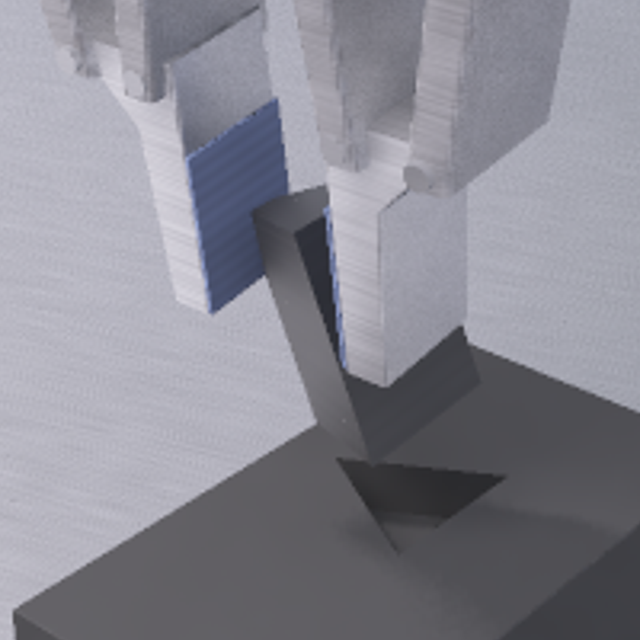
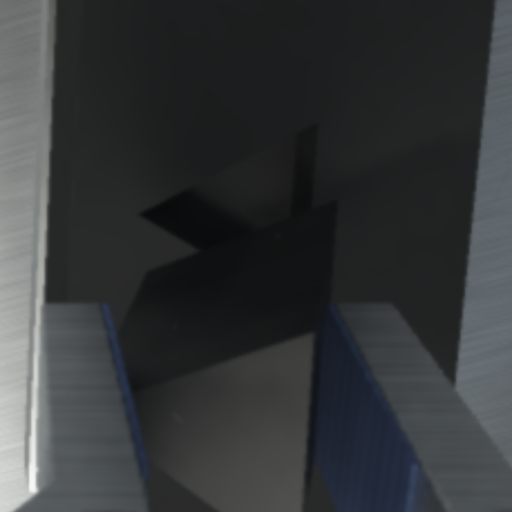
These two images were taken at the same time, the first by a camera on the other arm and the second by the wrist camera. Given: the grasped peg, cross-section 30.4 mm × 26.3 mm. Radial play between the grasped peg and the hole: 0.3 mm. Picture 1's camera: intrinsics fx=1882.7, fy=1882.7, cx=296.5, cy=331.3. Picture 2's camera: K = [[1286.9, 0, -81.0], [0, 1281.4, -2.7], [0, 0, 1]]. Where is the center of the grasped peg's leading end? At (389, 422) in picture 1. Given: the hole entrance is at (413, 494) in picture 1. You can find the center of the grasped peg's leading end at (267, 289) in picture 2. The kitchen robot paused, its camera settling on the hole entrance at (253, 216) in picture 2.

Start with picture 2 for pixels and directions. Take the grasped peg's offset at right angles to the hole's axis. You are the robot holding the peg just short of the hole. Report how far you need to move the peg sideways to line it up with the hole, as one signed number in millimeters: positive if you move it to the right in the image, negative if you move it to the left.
+1.8 mm
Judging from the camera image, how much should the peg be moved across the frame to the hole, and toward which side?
1.8 mm toward the right
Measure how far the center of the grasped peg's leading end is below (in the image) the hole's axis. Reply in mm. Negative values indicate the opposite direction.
5.0
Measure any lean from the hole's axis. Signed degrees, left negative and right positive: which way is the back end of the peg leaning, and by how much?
-21°
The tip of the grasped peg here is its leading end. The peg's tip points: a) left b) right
b
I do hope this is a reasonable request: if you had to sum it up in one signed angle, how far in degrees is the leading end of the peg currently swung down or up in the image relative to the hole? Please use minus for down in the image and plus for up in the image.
+3°
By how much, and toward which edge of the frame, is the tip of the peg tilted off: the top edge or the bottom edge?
3° toward the top edge
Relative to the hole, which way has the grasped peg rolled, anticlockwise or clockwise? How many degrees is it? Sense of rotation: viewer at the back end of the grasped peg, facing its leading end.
1° anticlockwise
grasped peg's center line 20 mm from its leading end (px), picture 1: (353, 315)
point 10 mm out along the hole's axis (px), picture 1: (415, 446)
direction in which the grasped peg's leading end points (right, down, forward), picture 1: [0.31, 0.90, 0.29]
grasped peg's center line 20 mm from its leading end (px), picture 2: (250, 354)
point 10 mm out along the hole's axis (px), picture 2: (270, 240)
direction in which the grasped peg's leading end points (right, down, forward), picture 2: [0.36, -0.22, 0.91]
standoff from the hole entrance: 16.5 mm
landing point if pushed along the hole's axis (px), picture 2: (239, 246)
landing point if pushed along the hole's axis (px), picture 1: (387, 503)
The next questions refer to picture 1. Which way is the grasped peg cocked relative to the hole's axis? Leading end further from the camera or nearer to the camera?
nearer
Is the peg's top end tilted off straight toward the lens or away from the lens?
Away from the lens, 10 degrees.
